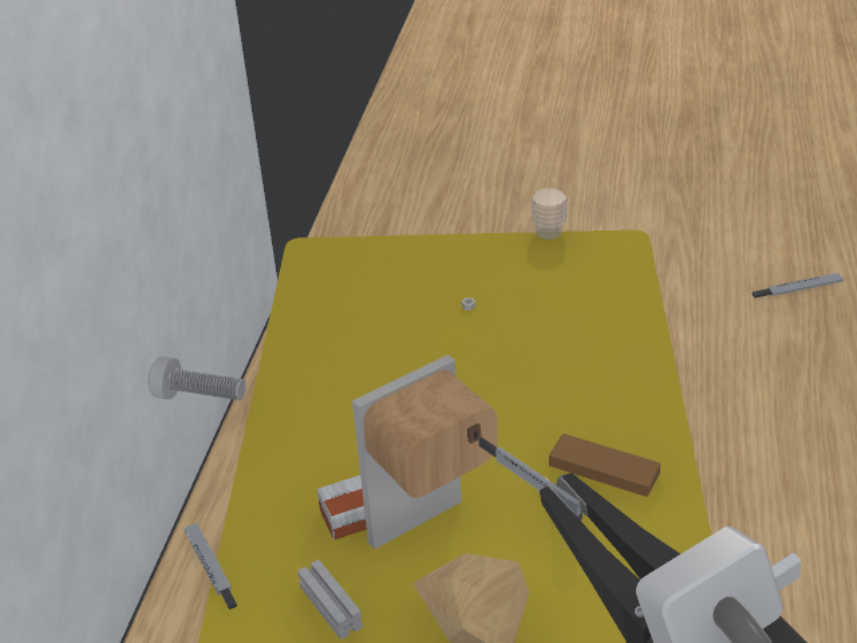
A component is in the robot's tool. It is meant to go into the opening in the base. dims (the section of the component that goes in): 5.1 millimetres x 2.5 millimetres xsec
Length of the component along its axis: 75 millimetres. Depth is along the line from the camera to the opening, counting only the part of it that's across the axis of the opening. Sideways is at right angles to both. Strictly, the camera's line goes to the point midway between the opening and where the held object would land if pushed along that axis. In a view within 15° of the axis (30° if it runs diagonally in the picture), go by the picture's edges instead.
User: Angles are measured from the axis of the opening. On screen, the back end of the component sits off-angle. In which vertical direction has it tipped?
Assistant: Up

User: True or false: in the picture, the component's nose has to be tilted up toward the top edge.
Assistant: True

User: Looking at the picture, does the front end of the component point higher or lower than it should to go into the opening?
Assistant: lower

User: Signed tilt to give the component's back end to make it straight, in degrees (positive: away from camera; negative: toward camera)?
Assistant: -2°

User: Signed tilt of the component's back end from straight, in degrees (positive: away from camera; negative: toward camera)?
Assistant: +2°

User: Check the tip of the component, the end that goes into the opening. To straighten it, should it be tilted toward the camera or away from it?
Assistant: Away from it
